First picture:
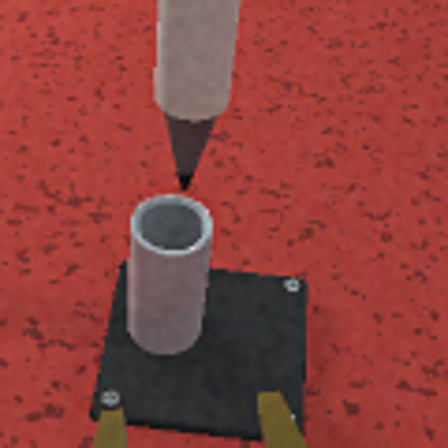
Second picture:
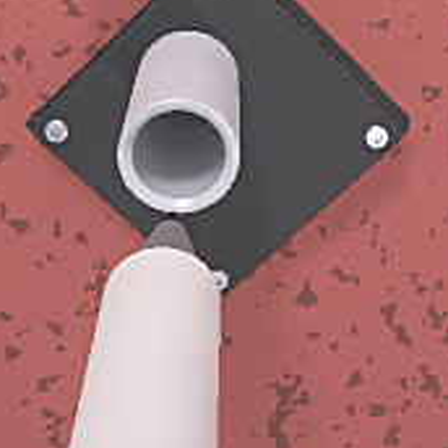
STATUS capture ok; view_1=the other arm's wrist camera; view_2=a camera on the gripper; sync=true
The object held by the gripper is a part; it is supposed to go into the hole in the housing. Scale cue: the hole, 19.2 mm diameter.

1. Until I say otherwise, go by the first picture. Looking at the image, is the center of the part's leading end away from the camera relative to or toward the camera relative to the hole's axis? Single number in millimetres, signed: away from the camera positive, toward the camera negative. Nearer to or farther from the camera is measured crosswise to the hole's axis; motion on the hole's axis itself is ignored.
-3.4
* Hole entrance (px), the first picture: [172, 223]
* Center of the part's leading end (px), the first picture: [184, 188]
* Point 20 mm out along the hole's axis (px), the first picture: [175, 174]
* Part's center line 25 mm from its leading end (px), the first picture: [190, 119]
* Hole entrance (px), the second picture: [178, 157]
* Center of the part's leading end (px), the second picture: [172, 215]
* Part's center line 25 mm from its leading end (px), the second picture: [164, 279]
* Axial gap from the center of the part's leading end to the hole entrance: 17.9 mm
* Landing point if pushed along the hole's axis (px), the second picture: [177, 177]
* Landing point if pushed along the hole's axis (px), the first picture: [180, 232]
